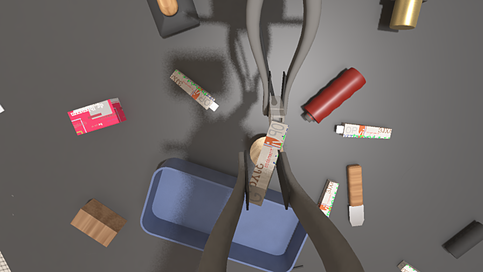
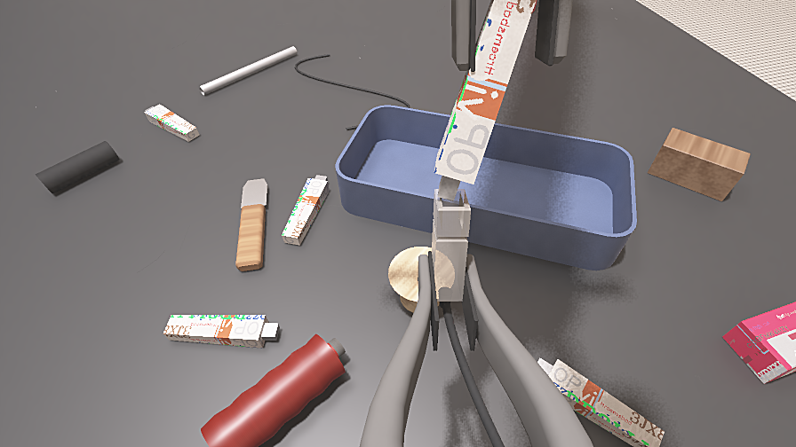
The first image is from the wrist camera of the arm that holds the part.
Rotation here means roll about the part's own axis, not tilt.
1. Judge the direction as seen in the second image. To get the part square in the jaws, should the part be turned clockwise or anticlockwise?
anticlockwise

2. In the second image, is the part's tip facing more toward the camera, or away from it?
away

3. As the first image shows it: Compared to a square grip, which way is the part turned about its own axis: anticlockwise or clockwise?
clockwise
